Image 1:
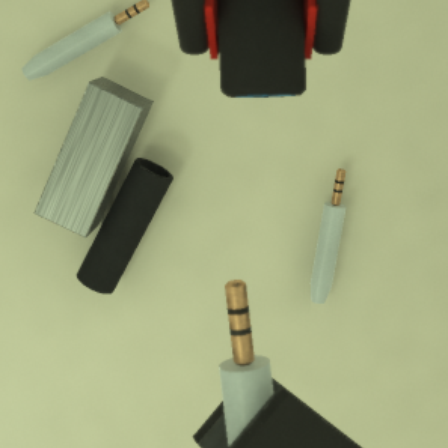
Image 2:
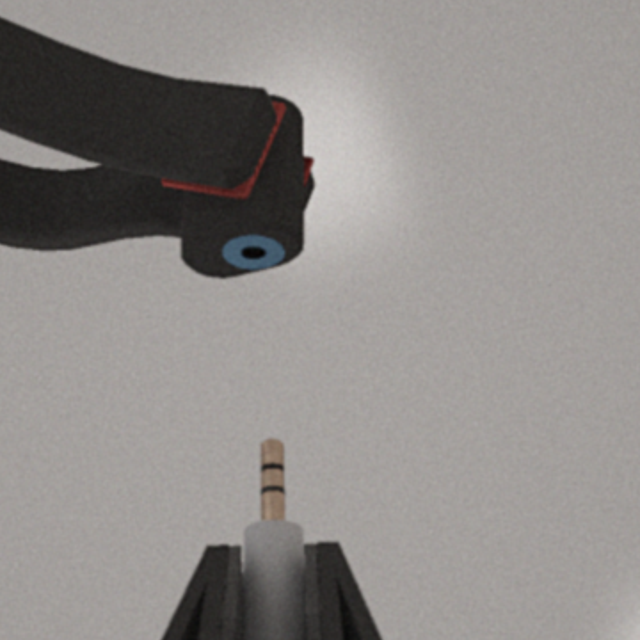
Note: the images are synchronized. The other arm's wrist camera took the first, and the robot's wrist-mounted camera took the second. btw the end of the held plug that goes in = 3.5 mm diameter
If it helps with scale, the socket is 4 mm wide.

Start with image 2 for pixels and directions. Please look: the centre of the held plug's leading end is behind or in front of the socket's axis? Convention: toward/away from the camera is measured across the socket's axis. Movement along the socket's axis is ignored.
Behind
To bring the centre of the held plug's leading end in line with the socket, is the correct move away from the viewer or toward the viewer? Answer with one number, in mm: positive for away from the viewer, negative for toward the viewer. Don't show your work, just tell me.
-5
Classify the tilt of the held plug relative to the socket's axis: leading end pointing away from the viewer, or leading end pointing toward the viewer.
Away
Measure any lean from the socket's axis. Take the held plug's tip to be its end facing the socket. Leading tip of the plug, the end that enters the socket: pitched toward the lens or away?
Away
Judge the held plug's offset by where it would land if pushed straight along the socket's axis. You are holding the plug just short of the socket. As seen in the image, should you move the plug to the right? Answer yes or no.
No
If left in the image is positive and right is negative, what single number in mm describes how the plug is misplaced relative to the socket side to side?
-3 mm
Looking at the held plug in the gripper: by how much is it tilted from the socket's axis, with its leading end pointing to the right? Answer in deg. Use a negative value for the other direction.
-1
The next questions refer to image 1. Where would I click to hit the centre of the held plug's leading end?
(235, 281)
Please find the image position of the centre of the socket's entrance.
(265, 96)
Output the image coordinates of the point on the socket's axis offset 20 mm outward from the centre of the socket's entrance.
(269, 222)
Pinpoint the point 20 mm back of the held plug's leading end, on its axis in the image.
(248, 397)
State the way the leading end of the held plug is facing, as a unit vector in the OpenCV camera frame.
[-0.11, -0.98, -0.18]
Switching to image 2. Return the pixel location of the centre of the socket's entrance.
(253, 252)
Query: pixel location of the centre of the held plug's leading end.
(272, 442)
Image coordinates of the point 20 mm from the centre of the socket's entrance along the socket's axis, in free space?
(251, 367)
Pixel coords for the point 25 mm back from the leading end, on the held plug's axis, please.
(274, 607)
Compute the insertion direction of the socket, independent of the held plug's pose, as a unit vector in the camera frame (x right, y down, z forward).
[0.00, -0.90, 0.44]
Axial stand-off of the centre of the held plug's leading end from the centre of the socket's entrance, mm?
30 mm
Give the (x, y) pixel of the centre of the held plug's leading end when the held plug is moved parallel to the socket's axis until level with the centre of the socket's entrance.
(273, 270)
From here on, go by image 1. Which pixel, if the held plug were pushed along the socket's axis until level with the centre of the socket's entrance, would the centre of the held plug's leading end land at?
(227, 97)
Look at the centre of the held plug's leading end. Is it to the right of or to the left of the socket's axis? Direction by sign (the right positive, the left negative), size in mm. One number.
-6
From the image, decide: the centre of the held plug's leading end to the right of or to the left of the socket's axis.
Left
